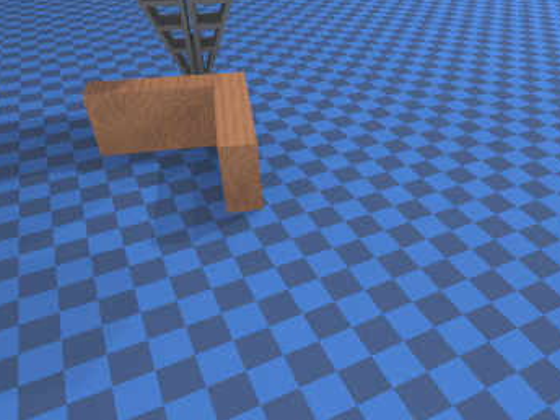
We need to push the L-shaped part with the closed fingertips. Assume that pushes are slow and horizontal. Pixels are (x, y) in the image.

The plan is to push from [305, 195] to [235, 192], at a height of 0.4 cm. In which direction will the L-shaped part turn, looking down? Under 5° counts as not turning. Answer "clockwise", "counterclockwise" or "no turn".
clockwise
